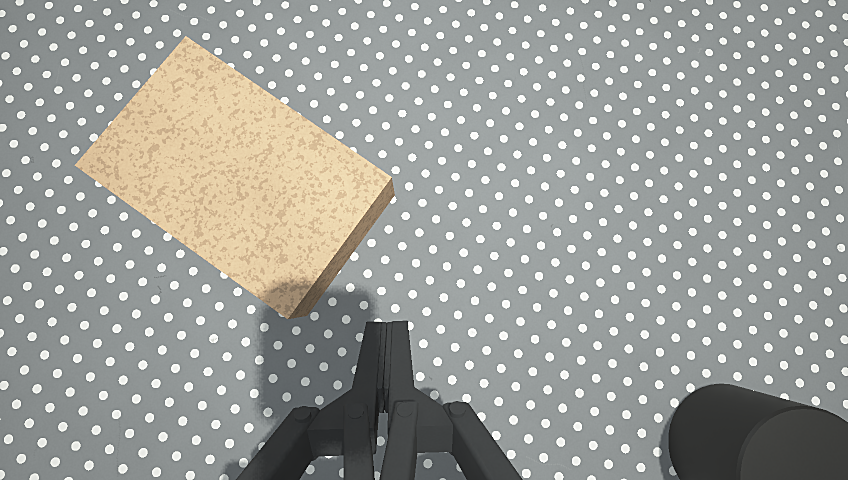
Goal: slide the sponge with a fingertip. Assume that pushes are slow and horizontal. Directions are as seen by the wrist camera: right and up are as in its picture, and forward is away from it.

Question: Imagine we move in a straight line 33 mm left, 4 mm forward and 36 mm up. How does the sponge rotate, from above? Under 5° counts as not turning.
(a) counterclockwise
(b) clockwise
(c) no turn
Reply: c
